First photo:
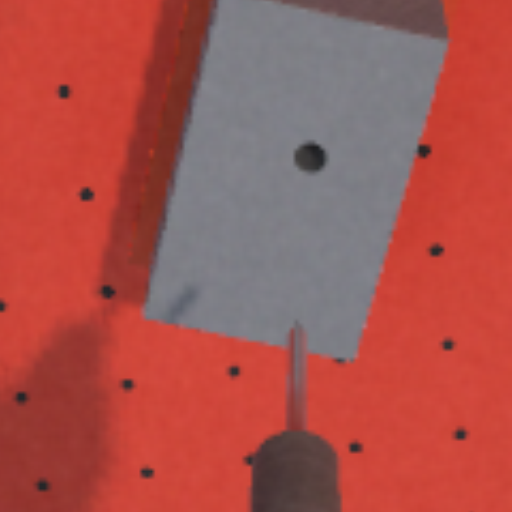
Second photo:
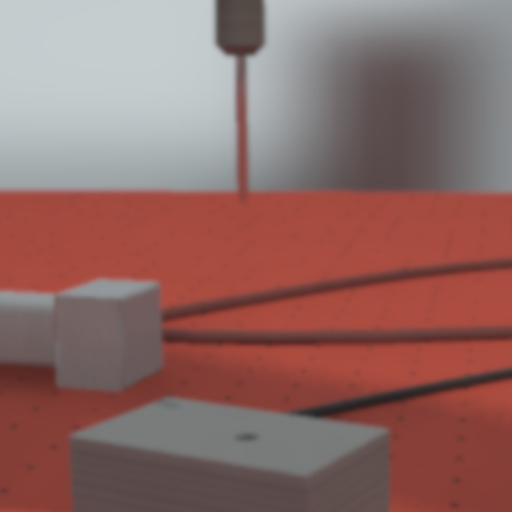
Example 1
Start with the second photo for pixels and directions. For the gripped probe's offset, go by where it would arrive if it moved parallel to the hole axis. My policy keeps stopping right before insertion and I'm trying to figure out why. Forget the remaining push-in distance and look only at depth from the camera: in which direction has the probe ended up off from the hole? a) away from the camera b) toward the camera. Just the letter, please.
a
